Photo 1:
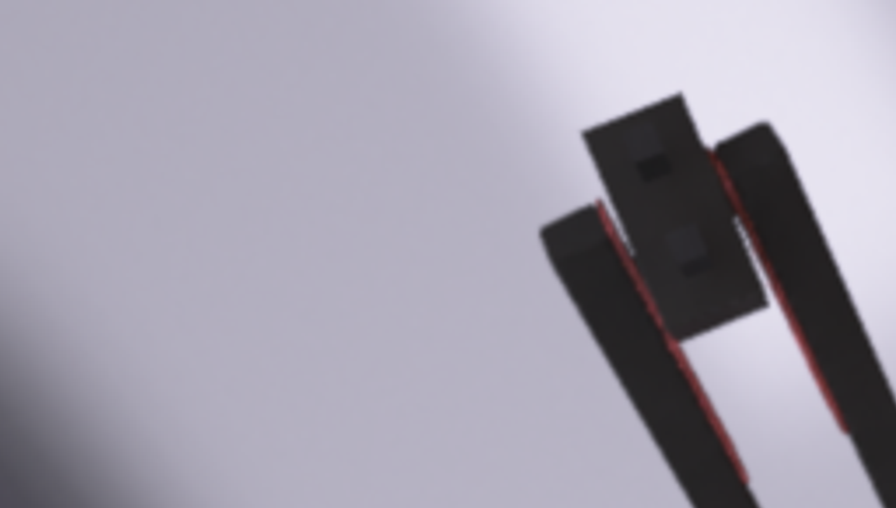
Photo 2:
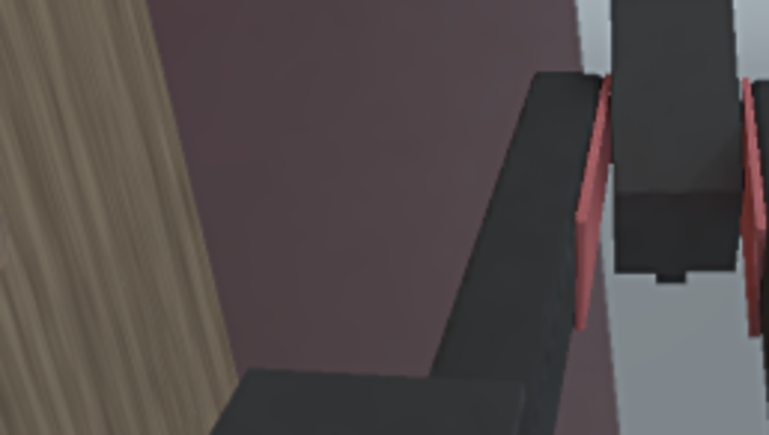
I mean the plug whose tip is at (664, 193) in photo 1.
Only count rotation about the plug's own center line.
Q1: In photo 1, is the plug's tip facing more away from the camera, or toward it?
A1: toward

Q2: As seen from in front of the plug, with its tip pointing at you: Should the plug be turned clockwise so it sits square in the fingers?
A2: no

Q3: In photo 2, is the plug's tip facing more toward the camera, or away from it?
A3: away

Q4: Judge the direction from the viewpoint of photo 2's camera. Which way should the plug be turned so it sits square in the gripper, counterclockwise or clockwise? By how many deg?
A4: clockwise, 4°
